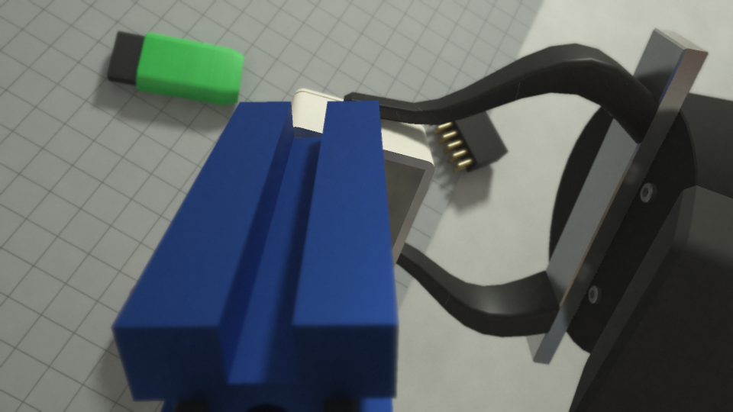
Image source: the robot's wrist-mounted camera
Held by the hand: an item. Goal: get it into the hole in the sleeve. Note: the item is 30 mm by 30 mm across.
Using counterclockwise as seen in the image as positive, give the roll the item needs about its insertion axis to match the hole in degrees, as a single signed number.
-17.3
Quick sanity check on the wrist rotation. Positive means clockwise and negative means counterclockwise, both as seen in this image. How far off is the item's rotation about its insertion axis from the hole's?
-17.3°
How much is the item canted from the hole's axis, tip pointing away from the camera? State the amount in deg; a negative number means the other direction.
+3.6
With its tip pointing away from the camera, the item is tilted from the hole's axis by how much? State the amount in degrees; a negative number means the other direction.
+3.6
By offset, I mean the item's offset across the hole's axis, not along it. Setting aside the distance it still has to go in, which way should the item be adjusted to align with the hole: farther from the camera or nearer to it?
Farther
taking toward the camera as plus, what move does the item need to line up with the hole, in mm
-14 mm
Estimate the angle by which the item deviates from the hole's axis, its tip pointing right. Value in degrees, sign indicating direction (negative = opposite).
+1.2
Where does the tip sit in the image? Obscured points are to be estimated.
(312, 164)
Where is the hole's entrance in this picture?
(343, 207)
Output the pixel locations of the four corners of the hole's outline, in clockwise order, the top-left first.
(295, 135), (425, 169), (384, 269), (267, 243)
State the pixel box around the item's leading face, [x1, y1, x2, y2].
[239, 100, 378, 220]
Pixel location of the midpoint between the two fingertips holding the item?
(279, 354)
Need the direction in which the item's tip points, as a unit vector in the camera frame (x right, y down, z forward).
[-0.01, -0.49, 0.87]
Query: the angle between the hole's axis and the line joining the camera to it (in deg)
33.4°
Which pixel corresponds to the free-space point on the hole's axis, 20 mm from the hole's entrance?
(342, 257)
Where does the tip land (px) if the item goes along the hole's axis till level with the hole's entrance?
(313, 156)
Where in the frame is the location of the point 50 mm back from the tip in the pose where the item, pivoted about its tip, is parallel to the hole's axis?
(295, 321)
